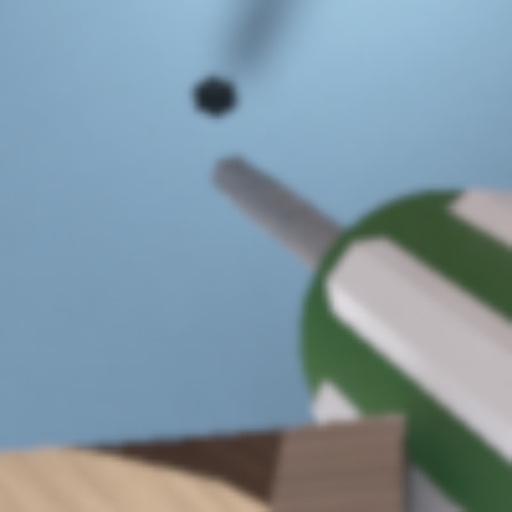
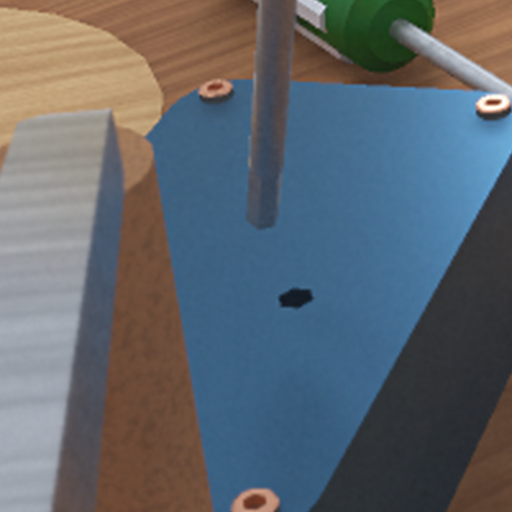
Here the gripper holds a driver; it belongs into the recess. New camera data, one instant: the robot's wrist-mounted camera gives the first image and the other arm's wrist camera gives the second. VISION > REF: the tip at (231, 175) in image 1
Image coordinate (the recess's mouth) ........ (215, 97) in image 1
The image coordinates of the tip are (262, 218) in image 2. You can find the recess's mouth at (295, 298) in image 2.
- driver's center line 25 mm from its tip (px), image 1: (292, 220)
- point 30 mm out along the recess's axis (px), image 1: (190, 269)
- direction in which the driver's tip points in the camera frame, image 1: [-0.34, -0.22, 0.91]
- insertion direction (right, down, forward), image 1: [-0.08, -0.56, 0.82]
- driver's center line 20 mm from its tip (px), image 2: (270, 106)
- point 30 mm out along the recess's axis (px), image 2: (256, 73)
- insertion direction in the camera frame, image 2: [0.10, 0.88, 0.47]
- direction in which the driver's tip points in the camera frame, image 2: [-0.12, 0.64, 0.76]
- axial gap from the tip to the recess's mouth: 12.3 mm
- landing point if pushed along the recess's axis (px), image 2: (278, 306)
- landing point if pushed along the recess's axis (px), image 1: (240, 109)
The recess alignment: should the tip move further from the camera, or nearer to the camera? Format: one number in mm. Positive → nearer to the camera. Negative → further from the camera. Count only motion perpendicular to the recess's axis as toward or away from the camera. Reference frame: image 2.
-1.1
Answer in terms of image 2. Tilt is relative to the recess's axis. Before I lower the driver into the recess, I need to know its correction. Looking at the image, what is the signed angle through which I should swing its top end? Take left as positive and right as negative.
8°
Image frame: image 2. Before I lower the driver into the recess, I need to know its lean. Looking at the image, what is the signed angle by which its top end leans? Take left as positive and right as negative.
-8°
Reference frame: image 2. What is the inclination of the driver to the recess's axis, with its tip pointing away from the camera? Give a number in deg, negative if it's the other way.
24
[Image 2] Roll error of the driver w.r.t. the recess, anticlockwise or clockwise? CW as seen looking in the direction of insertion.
clockwise
